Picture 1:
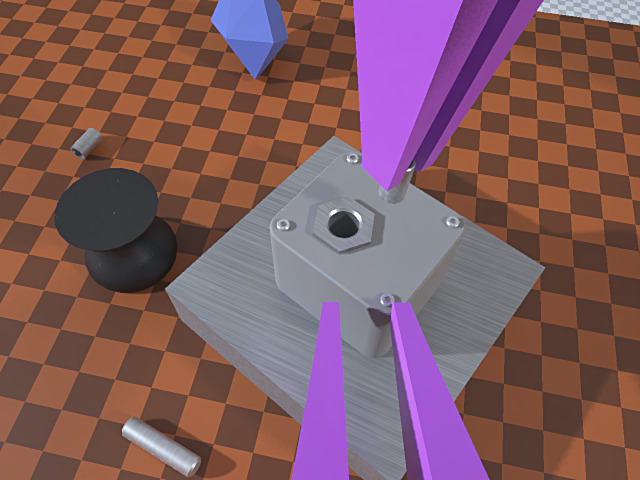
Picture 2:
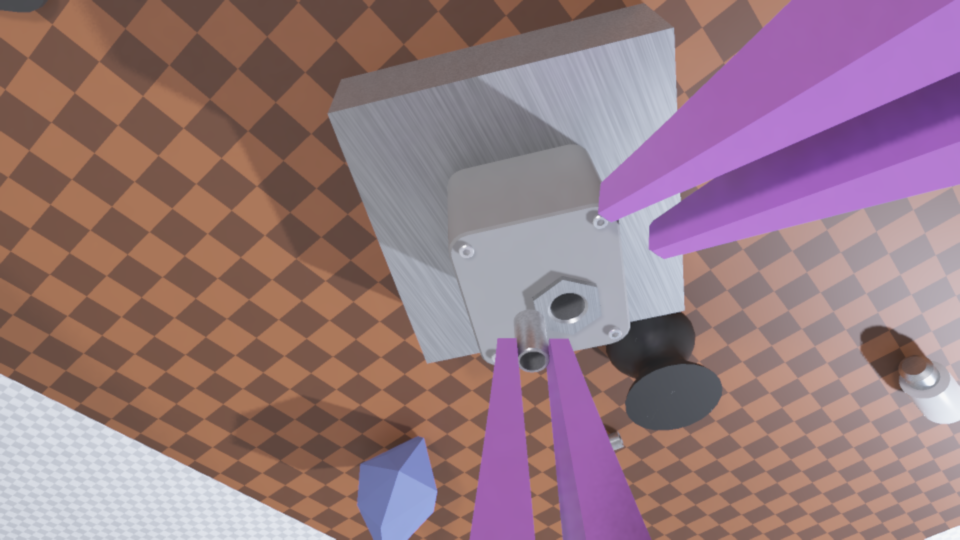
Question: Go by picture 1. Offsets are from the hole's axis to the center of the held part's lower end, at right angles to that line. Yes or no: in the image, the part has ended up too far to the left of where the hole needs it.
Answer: No

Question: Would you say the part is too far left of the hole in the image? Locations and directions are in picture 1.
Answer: No

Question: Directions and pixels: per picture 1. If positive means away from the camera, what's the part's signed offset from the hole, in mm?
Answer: +6 mm

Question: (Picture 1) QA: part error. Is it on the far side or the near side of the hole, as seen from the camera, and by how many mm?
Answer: Far side, 6 mm
